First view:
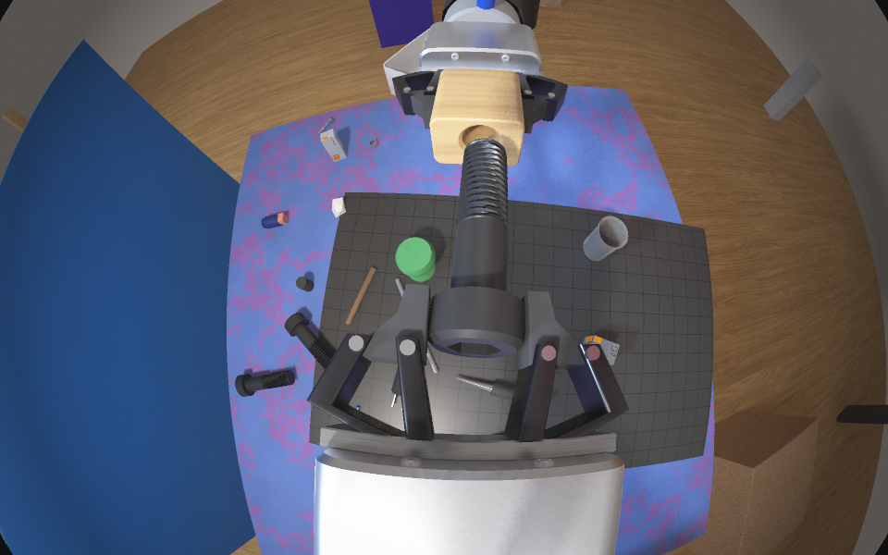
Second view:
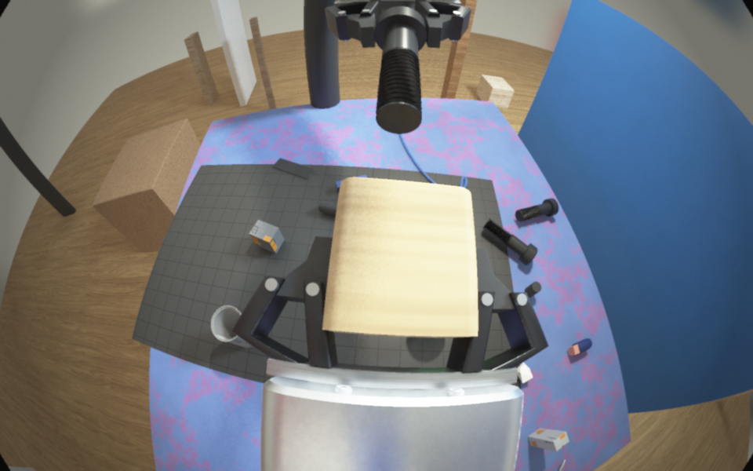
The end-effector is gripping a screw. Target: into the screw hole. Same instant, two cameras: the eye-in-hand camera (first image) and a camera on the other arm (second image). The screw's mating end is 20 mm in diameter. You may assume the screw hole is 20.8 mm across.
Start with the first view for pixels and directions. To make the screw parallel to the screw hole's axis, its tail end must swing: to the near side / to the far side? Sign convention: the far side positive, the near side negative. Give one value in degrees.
+3
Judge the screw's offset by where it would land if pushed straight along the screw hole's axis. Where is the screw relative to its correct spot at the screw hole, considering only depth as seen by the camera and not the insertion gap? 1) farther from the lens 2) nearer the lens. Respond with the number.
2
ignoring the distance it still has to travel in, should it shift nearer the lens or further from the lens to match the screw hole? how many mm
further from the lens, 18.6 mm
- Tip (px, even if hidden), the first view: [485, 153]
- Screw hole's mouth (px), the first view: [480, 141]
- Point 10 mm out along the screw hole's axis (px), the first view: [479, 153]
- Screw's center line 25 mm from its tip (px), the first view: [483, 194]
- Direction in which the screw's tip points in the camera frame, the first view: [0.10, -0.90, 0.43]
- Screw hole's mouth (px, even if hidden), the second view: [398, 200]
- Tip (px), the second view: [398, 120]
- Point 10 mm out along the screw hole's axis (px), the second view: [399, 180]
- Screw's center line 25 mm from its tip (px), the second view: [399, 83]
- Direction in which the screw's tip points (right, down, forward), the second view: [-0.07, 0.94, -0.32]
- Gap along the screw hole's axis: 28.1 mm
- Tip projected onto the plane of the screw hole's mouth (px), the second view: [397, 174]
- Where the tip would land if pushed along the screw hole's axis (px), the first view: [486, 116]
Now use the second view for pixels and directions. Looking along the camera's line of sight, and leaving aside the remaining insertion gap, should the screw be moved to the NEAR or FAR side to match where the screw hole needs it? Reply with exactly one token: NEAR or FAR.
FAR
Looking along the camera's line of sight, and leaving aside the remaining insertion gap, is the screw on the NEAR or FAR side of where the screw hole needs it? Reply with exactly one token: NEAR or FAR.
NEAR
